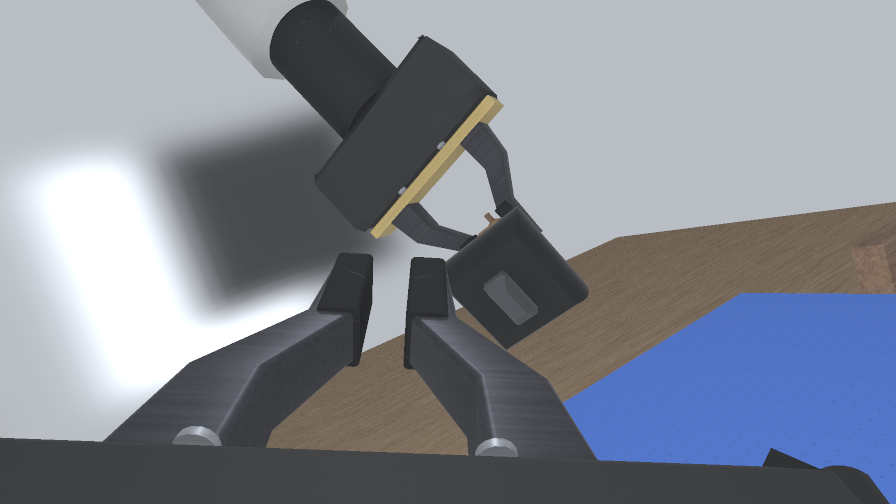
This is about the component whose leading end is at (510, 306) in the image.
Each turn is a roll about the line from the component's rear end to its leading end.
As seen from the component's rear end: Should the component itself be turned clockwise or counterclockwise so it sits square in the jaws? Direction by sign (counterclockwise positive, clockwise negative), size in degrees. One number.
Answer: -7

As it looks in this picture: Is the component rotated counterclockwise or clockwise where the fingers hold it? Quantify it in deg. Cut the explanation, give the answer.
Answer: clockwise, 7°

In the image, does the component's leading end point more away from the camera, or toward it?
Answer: toward
